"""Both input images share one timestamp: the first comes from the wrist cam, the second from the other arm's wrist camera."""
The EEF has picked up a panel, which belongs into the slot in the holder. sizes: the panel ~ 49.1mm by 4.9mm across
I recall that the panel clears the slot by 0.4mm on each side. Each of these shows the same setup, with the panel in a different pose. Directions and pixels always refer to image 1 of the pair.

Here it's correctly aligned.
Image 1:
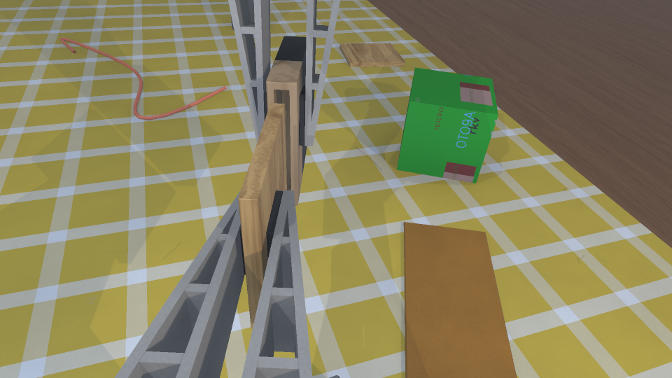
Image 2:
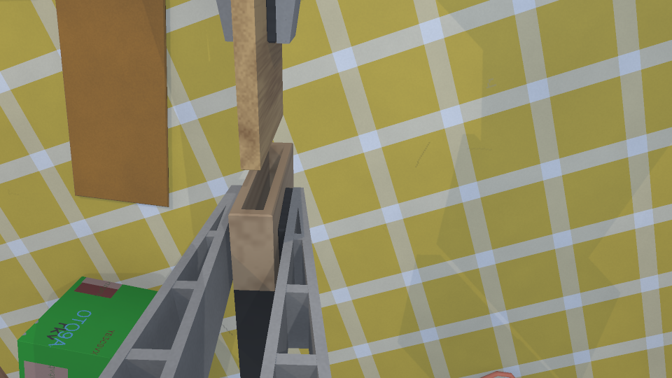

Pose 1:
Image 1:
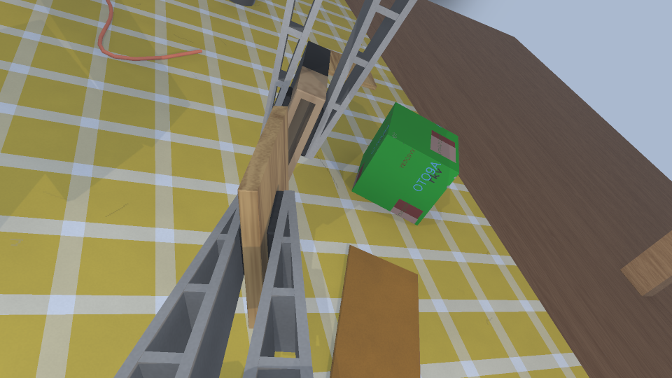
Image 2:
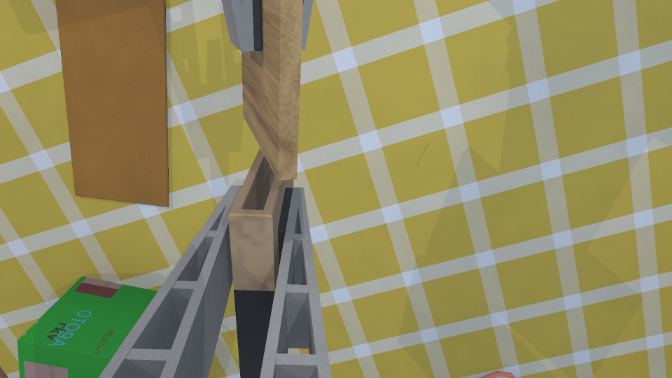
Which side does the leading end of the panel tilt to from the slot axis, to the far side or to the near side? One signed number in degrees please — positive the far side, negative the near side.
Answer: 3

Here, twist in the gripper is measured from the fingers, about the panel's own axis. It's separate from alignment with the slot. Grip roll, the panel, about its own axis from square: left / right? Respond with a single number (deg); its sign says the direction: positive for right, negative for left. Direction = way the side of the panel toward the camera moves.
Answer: 0

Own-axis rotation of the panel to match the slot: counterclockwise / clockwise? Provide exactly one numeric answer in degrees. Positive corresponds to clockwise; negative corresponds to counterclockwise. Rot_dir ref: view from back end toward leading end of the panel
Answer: 21

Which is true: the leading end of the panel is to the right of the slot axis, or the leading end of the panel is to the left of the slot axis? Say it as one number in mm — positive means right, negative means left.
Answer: 0
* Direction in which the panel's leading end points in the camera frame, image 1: [0.04, -0.52, 0.85]
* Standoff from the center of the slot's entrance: 9 mm

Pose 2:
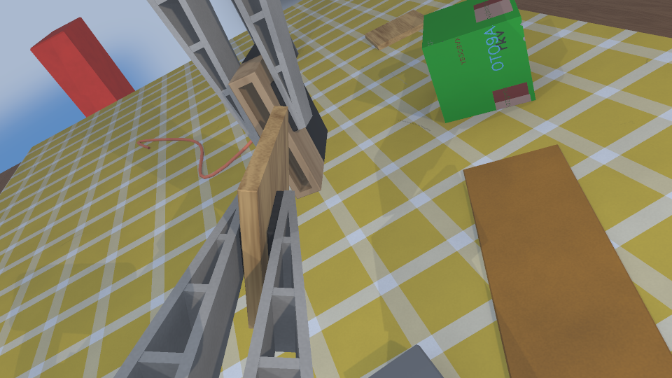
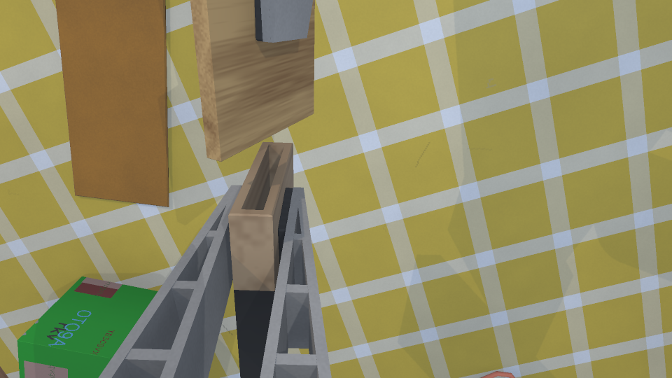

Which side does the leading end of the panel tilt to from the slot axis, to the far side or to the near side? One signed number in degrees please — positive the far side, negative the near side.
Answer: 2

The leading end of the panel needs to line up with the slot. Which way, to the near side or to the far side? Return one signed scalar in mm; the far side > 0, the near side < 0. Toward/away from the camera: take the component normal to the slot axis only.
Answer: -4

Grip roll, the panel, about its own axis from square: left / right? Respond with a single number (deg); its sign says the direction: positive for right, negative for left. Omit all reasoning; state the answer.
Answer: 0

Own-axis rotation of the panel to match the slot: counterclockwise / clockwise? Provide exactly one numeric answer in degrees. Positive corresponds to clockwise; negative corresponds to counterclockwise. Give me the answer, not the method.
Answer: -27

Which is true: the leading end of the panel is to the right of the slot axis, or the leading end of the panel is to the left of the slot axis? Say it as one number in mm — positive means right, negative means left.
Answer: 4
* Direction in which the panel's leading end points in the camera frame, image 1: [0.04, -0.52, 0.85]
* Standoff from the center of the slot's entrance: 10 mm
